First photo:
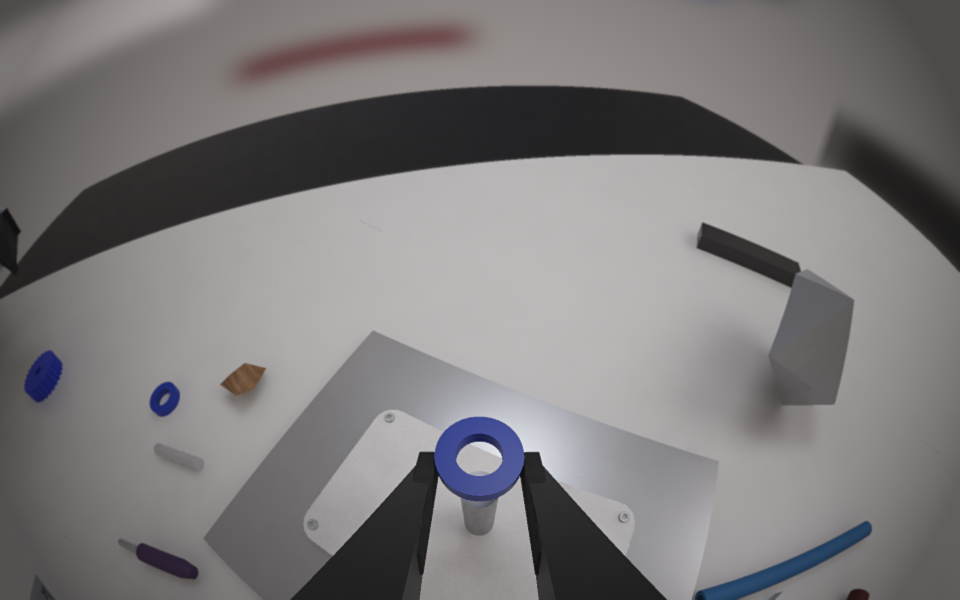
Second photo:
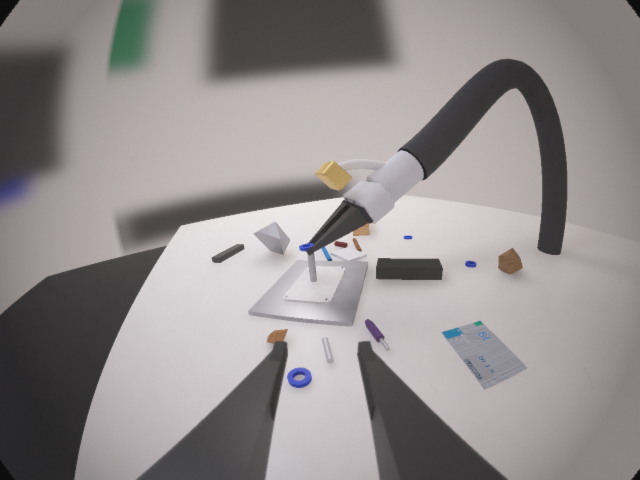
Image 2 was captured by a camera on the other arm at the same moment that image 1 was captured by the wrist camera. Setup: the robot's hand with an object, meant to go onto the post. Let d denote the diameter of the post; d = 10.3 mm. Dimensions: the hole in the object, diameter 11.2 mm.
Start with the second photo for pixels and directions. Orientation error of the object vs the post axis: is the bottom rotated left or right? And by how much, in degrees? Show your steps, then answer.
Bottom at (306,248)
10 mm back along its center line: (305,242)
If it were straight, that would be at (306,242)
The difference has a component of 0.3 px left
At about 0.72 px/mm, that's 0.3 / 0.72 = 0.4 mm
Its tail end leans asin(0.4 / 10) = 2° that way, so its bottom points right
=> right, 2 degrees
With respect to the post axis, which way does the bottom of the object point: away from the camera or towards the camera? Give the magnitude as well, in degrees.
0 degrees
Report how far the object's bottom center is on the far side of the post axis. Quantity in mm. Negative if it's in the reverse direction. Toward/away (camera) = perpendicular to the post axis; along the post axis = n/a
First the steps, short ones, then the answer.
The second photo: bottom at (306,248), post at (310,253)
The first photo: bottom at (479,461), post at (479,489)
Let g be the gap along the axis, d the offset away from the second photo's camera, and s the offset to the right in the second photo
s ≈ -4.7 mm
In the second photo it looks 7.3 mm out along the axis: 0.94 g + 0.33 d = 7.3
In the first photo it looks -0.1 mm across the axis (right is positive): 1.0 d - 0.09 s = -0.1
Solving: g = 7.9 mm, d = -0.5 mm
=> -0.5
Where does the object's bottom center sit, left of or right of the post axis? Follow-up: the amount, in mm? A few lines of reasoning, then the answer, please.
Bottom at (306,248), post at (310,253)
Gap along the axis ≈ 7.9 mm
Pushed straight on, it lands at (307,254)
Its miss has a component of 3.3 px left
Scale that way ≈ 0.71 px/mm
Offset = 3.3 / 0.71 = 4.6 mm
=> left, 4.6 mm
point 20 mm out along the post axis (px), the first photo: (479,462)
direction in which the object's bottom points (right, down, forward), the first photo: [0.00, 0.75, 0.67]
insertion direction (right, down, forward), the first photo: [0.00, 0.72, 0.69]
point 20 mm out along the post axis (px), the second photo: (309,240)
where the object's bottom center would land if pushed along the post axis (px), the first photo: (479,472)
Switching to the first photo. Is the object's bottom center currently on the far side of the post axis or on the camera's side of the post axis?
far side
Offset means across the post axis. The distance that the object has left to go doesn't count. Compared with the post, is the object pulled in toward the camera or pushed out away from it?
Pushed out
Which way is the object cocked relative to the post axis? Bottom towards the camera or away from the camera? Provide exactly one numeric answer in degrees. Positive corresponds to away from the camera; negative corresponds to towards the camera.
-2
